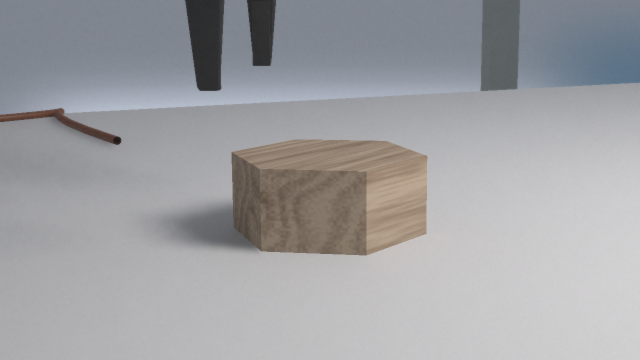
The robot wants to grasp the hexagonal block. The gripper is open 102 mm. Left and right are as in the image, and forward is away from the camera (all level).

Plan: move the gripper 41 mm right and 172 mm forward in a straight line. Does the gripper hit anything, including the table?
No
